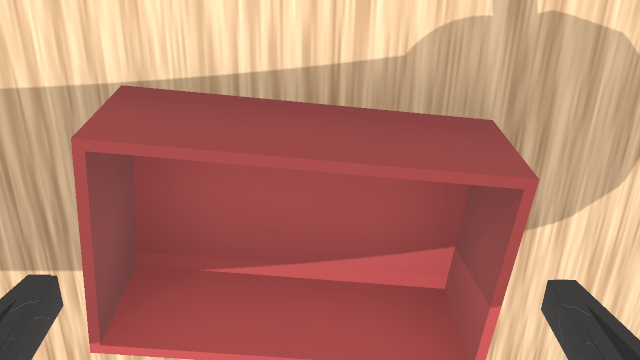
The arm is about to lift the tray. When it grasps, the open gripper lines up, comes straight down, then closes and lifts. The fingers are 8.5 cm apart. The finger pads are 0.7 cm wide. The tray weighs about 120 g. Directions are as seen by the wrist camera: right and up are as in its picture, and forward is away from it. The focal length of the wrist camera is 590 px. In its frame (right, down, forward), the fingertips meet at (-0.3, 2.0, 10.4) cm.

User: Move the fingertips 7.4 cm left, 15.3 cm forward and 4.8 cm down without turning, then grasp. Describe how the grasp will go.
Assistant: The fingers miss it, and close on air.
